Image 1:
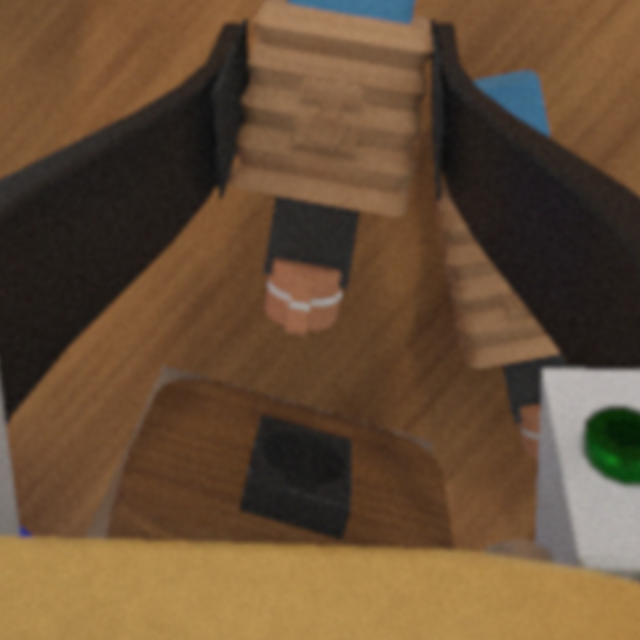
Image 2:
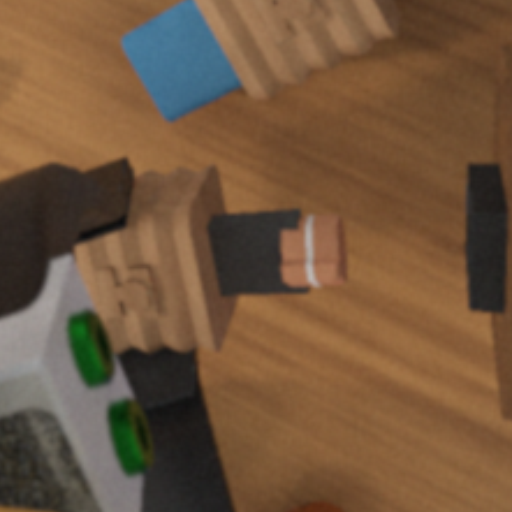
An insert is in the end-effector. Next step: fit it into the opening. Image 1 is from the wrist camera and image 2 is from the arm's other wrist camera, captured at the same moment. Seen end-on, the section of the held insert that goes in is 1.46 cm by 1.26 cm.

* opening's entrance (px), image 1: (303, 457)
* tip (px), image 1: (300, 314)
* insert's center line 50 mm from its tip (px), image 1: (346, 29)
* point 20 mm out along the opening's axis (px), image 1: (335, 341)
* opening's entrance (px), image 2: (467, 233)
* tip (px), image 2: (342, 249)
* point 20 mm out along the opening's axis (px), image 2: (342, 227)
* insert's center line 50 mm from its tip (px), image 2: (89, 261)
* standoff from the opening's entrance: 21 mm
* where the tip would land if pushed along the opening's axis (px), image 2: (465, 255)
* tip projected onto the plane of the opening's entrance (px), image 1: (268, 430)
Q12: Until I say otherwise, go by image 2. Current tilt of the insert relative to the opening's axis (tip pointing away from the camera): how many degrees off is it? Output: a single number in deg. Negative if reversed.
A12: -1.4
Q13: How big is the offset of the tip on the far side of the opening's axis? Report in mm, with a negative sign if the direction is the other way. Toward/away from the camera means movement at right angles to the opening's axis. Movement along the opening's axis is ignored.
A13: 7
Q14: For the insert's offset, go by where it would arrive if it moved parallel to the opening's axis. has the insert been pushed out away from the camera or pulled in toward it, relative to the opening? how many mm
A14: pushed out away from the camera, 7 mm
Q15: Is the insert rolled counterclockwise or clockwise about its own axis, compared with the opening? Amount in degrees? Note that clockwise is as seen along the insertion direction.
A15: clockwise, 2.3 degrees
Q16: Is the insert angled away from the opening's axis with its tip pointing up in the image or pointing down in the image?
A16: up
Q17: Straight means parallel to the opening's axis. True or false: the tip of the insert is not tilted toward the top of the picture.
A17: False
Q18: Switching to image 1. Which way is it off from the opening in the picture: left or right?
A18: Left
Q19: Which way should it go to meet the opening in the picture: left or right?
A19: Right
